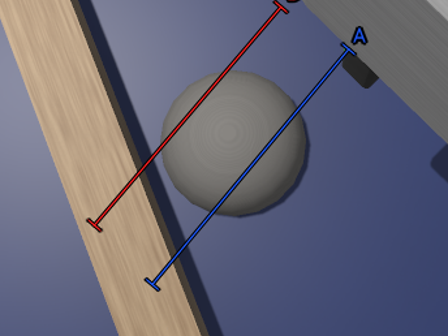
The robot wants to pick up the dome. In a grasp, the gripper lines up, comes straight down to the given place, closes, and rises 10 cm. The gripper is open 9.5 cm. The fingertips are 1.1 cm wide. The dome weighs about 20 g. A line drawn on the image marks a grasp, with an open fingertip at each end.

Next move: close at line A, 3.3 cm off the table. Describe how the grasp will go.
The fingers miss it, and close on air.
